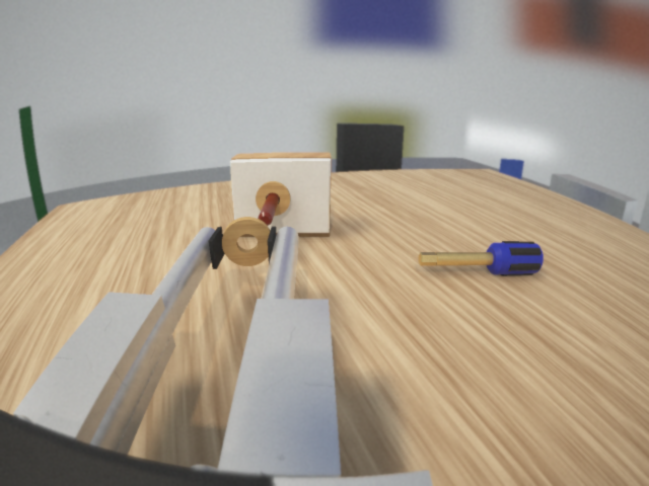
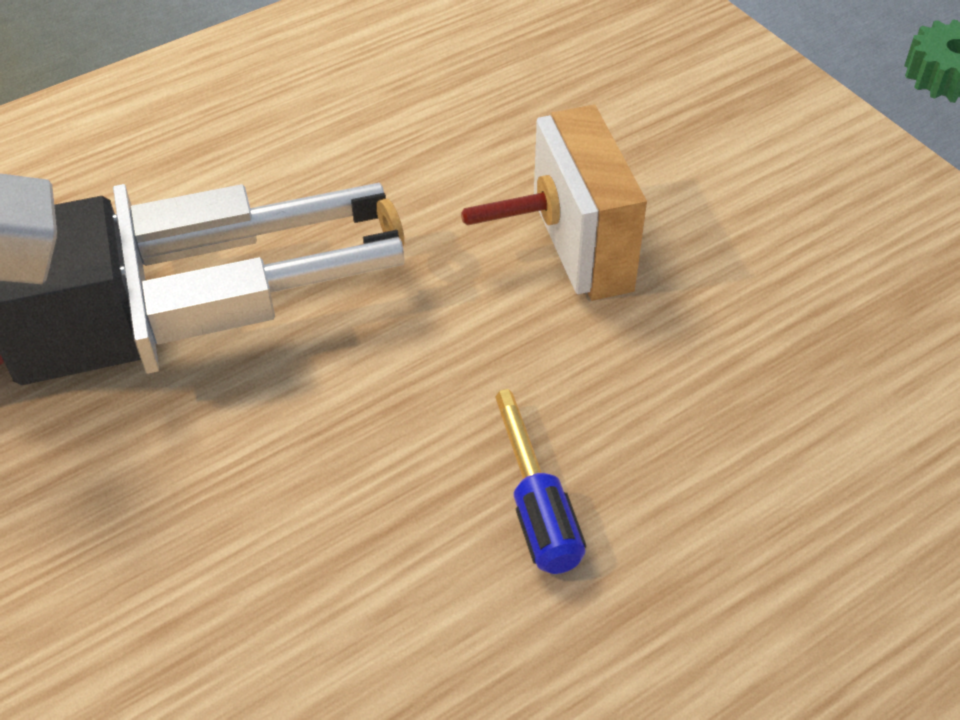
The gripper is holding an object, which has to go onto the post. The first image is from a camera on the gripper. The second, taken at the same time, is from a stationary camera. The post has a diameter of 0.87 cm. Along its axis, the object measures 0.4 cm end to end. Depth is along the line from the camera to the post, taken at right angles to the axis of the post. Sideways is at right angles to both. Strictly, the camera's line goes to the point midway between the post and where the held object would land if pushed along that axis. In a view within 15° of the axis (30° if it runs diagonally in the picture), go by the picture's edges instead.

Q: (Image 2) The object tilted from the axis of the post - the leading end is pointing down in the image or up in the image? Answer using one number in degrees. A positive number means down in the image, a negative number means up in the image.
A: -7

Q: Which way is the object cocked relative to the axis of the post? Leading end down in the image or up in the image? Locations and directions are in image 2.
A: up

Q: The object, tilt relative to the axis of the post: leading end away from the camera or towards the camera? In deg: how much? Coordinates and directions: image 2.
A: 7° away

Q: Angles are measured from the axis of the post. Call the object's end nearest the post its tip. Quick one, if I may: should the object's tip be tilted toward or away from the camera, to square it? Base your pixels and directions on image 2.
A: Toward

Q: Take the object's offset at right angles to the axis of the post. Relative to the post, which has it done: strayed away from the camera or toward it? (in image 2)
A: away

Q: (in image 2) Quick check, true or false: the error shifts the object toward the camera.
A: False
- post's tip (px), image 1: (264, 220)
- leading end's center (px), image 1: (247, 240)
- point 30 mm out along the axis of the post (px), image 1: (256, 240)
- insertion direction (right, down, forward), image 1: [0.00, -0.41, 0.91]
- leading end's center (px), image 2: (394, 222)
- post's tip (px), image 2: (462, 217)
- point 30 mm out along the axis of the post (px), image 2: (402, 229)
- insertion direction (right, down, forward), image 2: [0.96, -0.21, 0.17]
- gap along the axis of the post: 32.5 mm
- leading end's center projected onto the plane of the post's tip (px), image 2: (459, 209)
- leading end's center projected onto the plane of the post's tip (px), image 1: (257, 217)

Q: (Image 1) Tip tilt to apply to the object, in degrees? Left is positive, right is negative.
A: -8°

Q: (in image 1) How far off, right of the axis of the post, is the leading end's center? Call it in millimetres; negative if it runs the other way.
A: -4.4

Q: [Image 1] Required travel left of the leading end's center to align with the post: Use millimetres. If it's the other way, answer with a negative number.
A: -4.4
